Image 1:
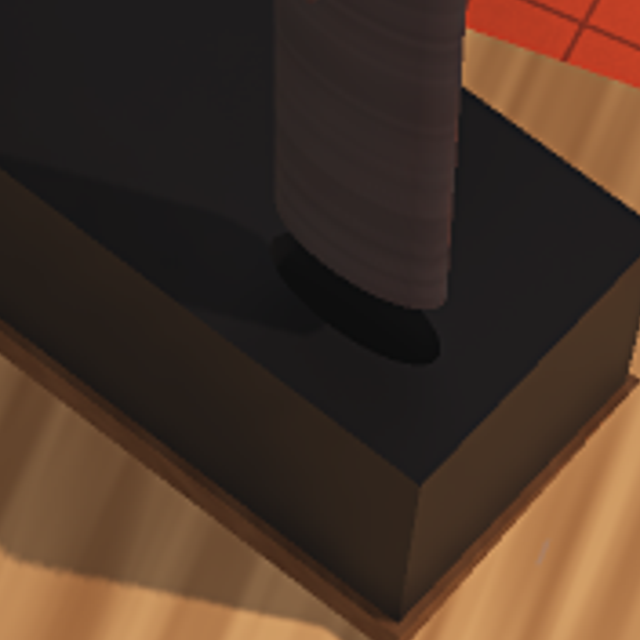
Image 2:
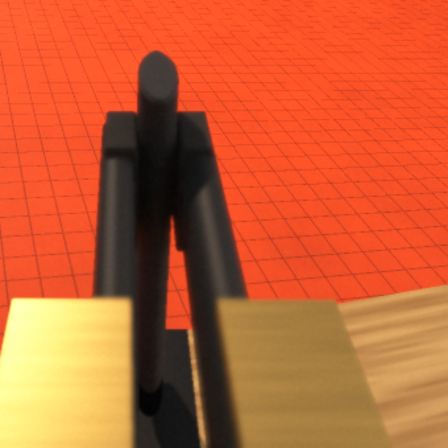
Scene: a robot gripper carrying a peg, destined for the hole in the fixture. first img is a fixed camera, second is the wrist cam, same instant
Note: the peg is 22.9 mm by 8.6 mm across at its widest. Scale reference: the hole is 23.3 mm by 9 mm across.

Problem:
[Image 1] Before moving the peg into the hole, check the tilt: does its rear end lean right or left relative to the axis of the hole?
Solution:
Left
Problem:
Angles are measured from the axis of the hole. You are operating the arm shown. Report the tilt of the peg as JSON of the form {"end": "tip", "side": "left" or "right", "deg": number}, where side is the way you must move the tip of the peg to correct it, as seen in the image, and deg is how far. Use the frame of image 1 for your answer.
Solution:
{"end": "tip", "side": "left", "deg": 3}
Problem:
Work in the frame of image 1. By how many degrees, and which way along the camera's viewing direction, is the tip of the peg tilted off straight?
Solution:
2° toward the camera
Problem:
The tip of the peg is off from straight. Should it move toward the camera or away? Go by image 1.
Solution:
away
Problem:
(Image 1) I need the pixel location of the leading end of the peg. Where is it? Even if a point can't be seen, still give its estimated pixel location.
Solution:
(360, 250)
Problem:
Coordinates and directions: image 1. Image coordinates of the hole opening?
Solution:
(354, 298)
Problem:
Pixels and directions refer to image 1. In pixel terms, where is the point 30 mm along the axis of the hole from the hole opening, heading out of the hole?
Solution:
(373, 146)
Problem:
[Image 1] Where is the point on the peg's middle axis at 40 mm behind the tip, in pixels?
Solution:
(367, 20)
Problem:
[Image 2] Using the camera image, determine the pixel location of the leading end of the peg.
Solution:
(148, 358)
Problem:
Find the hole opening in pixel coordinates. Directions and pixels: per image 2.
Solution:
(148, 382)
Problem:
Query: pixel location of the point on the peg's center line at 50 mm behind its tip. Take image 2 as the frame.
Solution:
(153, 226)
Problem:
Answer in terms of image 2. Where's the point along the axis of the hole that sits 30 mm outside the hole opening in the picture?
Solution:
(150, 307)
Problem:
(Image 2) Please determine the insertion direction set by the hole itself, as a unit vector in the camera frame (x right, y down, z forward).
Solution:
[0.00, 0.87, 0.50]
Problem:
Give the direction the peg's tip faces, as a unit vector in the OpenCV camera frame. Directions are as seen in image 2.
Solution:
[0.00, 0.84, 0.55]
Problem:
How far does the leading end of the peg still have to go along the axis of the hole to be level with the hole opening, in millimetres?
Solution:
9.9 mm
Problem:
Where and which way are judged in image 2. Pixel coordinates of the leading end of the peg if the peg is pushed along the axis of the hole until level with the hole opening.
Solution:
(147, 382)
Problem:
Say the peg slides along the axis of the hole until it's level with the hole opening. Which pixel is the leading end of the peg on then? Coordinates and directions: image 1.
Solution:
(354, 298)
